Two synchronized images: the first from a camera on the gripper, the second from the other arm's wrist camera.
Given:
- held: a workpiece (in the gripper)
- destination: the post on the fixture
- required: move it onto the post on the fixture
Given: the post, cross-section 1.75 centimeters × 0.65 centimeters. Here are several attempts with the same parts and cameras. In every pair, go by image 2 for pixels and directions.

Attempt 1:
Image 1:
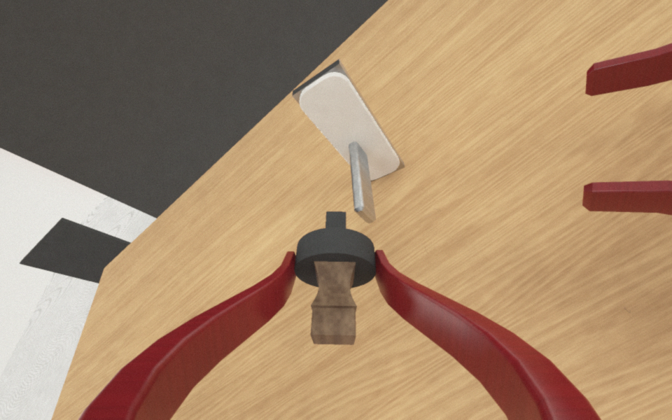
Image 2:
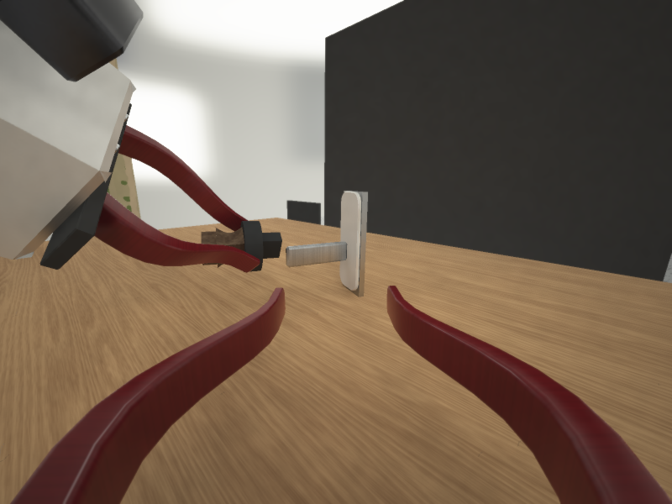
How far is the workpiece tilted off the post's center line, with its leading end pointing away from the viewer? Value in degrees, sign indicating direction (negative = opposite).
-1
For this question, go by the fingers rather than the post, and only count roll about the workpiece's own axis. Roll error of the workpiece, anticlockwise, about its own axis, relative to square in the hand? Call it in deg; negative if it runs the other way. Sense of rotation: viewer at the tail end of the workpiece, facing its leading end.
0
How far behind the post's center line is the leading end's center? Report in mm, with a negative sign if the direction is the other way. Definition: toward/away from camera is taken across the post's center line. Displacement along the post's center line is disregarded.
12.7
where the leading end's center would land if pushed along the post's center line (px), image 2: (281, 245)

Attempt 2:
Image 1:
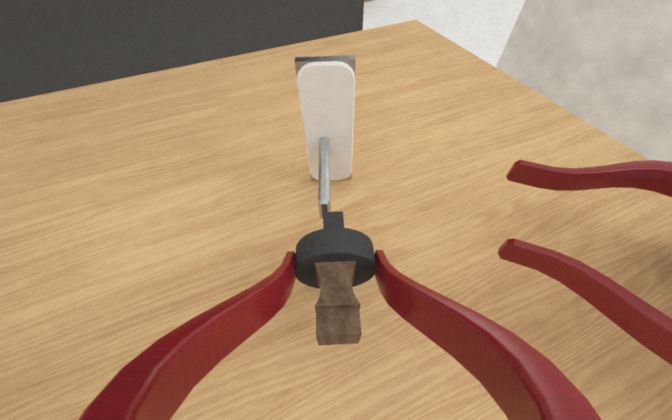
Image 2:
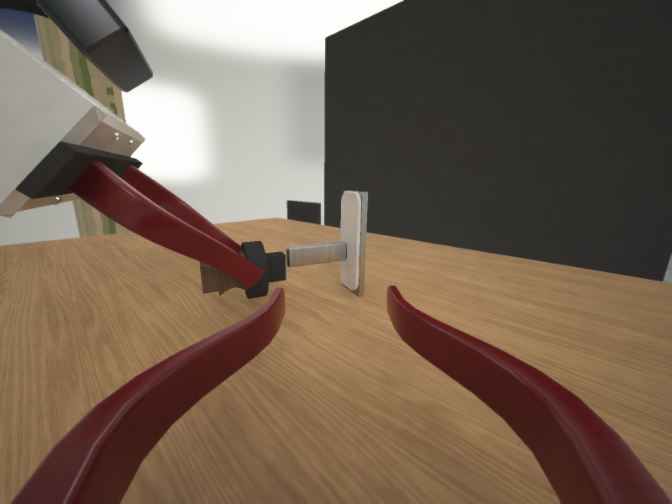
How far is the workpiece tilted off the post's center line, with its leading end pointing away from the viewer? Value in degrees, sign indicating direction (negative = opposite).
1
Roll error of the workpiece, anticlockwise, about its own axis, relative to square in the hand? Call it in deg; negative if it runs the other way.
0
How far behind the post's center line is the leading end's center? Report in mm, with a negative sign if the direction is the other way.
-2.6
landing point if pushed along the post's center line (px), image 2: (288, 265)

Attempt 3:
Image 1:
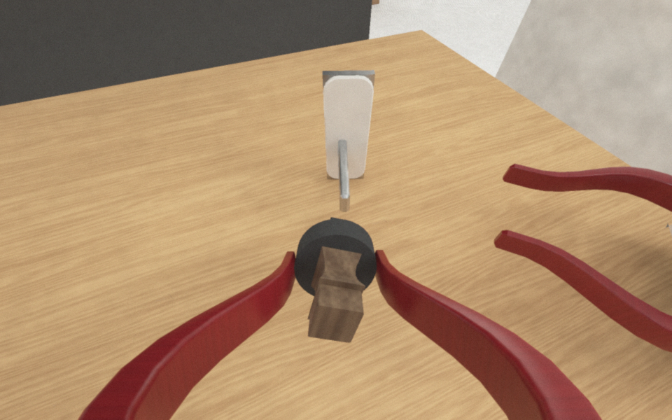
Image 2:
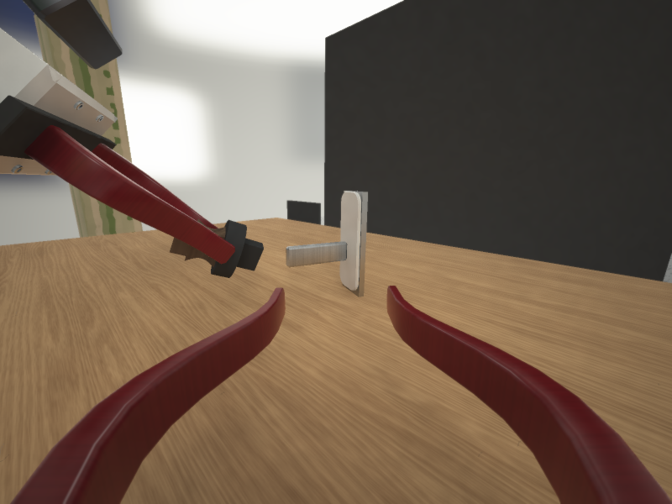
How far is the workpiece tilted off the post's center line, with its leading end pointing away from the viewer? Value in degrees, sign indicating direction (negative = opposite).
5
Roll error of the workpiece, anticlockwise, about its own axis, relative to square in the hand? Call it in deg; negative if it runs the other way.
-14
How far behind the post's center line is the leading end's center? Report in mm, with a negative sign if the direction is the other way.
5.8
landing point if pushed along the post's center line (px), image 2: (284, 254)
